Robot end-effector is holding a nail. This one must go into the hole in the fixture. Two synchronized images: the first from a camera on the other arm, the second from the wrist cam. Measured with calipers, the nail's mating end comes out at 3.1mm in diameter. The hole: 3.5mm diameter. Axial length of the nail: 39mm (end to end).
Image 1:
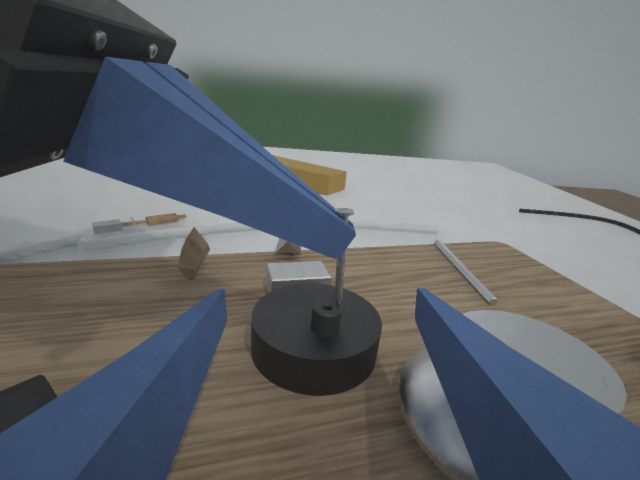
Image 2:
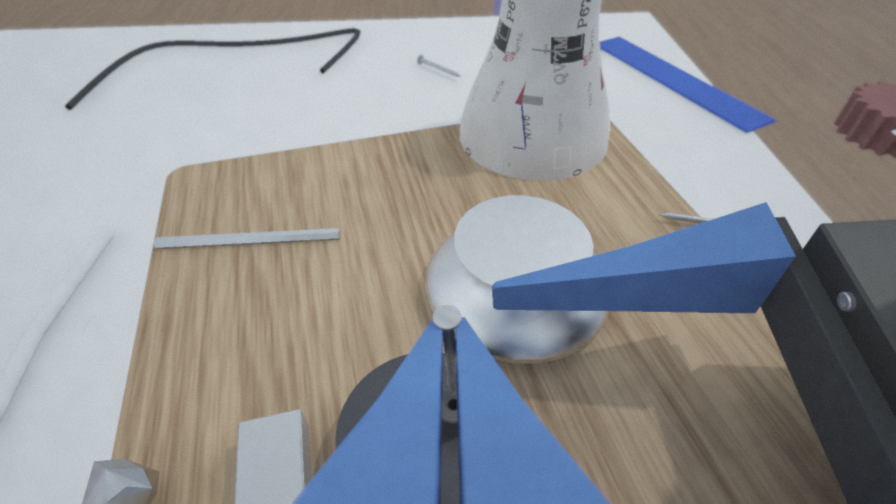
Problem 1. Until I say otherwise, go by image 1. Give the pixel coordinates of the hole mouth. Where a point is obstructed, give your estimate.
[327, 307]
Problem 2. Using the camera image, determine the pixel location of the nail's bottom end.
[337, 307]
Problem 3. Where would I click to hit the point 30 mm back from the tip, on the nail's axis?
[342, 234]
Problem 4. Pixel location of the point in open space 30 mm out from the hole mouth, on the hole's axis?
[335, 235]
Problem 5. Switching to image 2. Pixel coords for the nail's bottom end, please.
[453, 390]
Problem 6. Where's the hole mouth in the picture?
[453, 403]
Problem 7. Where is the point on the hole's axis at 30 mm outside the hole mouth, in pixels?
[453, 346]
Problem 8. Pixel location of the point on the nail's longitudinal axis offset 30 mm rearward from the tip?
[448, 336]
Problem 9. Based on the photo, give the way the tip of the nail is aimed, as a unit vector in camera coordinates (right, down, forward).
[0.05, 0.67, 0.75]
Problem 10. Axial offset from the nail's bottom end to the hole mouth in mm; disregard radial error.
0.2 mm
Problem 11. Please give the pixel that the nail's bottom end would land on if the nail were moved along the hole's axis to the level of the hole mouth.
[453, 391]
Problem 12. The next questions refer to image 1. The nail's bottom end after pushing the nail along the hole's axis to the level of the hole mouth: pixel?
[337, 307]
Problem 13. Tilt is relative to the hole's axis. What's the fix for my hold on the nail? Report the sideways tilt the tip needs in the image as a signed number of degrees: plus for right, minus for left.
-2°
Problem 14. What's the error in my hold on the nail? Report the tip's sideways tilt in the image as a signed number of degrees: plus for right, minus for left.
2°
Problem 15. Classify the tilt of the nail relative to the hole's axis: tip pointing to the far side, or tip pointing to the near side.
Near side
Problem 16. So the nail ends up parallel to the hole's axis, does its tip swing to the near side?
No
